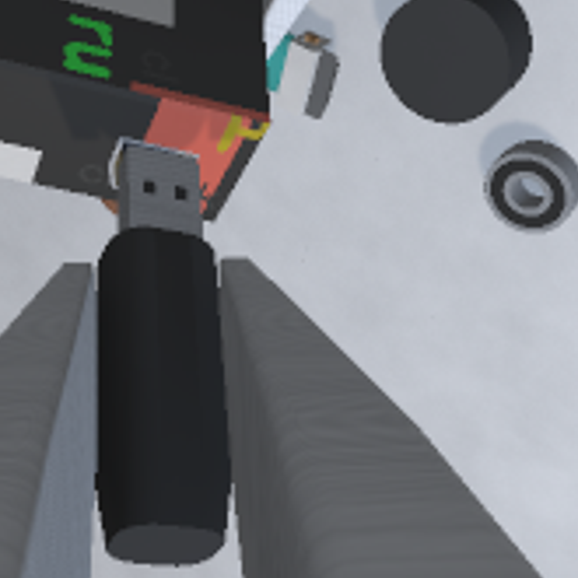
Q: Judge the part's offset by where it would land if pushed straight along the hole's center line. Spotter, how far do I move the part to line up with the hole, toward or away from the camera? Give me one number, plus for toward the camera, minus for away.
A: -6 mm

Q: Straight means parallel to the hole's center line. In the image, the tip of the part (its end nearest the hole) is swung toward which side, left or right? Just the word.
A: left

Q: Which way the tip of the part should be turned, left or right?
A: It should be turned to the right.

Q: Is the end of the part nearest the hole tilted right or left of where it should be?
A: left
